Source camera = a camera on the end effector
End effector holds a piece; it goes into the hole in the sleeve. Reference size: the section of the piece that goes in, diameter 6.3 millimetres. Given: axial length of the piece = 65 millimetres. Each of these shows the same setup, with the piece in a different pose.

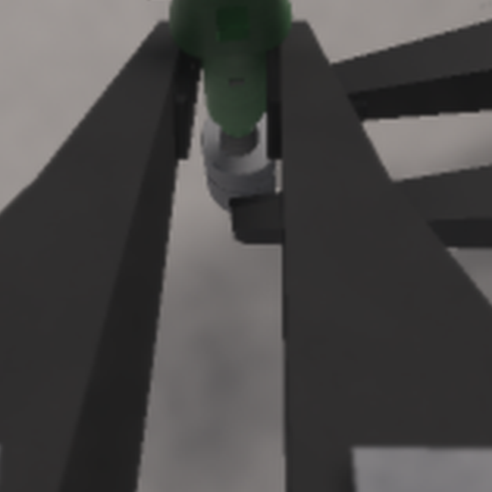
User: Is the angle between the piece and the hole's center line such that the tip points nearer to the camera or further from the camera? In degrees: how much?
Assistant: 0 degrees
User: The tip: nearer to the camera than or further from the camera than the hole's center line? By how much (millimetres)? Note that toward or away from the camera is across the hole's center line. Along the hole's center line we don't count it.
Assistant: 0.0 mm
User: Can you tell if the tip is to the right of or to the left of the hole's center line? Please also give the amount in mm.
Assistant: 0.0 mm
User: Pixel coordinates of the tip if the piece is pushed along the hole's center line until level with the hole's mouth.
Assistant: [239, 136]
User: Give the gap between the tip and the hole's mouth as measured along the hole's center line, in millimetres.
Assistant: 8.1 mm

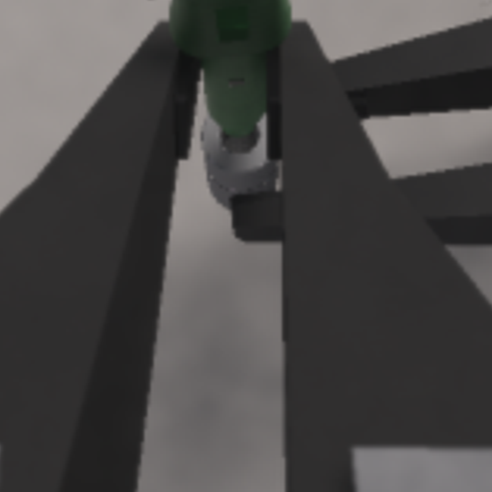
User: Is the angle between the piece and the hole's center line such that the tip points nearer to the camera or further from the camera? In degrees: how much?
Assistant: 0 degrees
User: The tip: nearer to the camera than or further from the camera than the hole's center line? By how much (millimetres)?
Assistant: nearer, 0.2 mm
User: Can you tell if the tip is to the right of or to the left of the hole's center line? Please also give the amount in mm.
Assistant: 0.0 mm
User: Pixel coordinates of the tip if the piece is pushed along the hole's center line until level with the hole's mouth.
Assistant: [239, 135]
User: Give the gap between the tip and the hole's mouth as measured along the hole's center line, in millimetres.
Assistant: 7.7 mm
